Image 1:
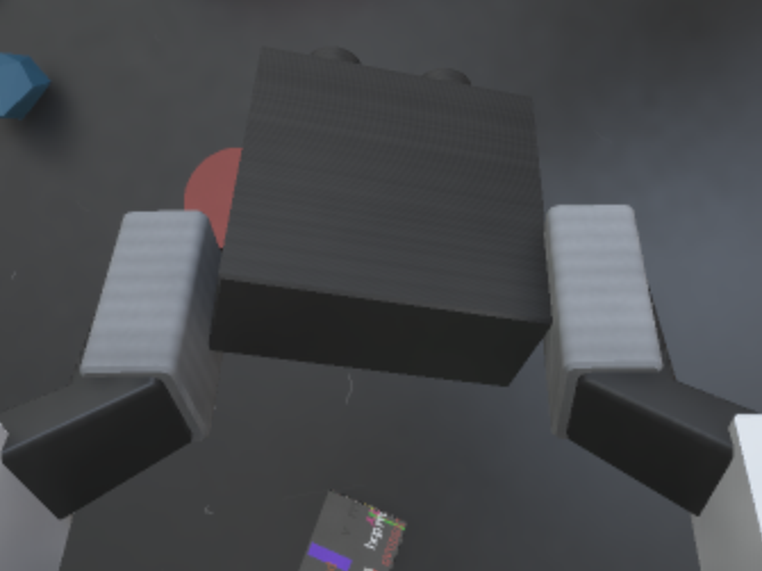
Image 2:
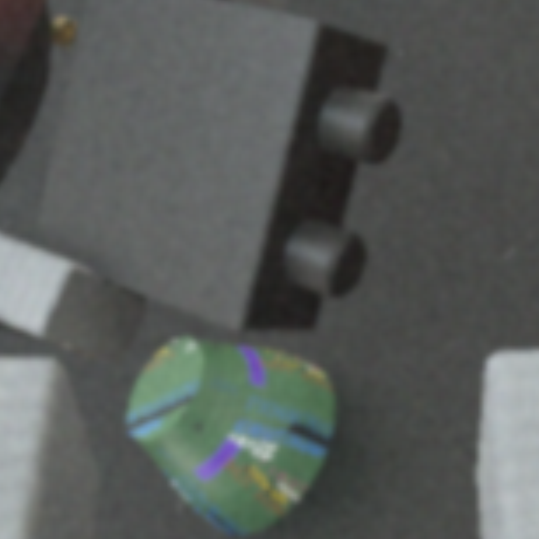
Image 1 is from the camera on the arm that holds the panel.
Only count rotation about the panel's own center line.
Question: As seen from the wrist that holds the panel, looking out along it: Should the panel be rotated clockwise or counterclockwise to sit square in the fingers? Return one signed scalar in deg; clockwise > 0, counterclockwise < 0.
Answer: -16
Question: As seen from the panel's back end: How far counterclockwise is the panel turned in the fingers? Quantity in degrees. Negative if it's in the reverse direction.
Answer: -16
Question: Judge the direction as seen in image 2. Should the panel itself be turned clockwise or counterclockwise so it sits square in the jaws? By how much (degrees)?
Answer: Clockwise, 16°
